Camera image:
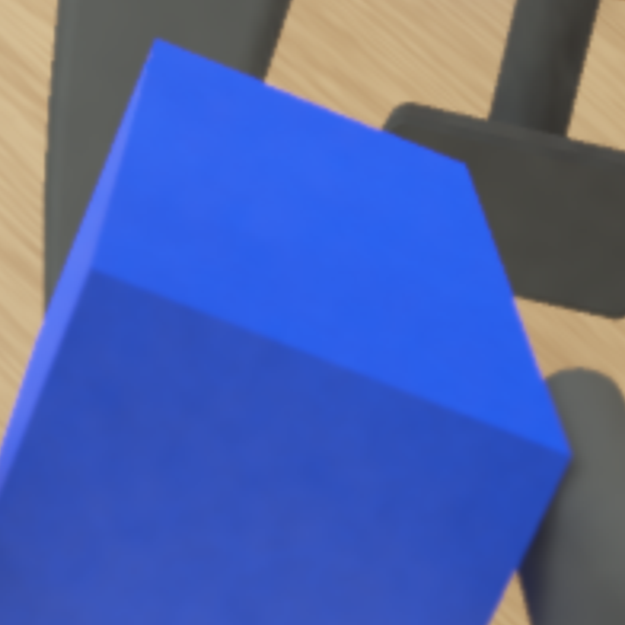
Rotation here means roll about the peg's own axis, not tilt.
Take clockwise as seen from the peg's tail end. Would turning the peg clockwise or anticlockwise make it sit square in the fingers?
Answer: anticlockwise
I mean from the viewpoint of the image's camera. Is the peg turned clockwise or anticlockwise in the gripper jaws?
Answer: clockwise
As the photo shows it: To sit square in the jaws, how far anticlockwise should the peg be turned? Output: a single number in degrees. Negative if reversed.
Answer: 19.6
